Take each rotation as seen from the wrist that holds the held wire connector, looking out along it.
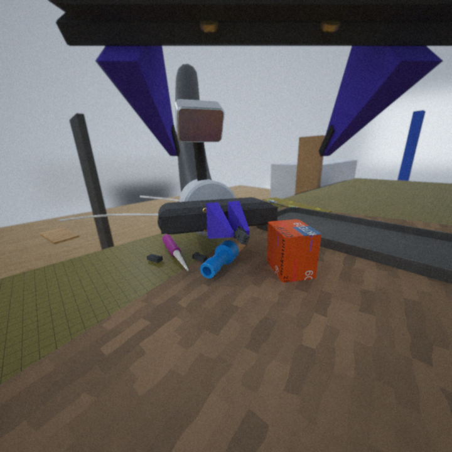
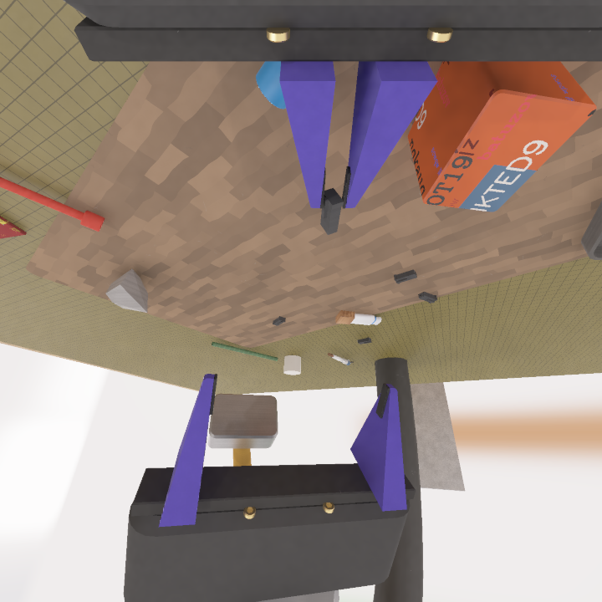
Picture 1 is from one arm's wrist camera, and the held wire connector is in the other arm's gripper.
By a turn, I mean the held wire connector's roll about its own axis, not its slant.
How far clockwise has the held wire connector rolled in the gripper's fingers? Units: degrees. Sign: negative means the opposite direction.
-25
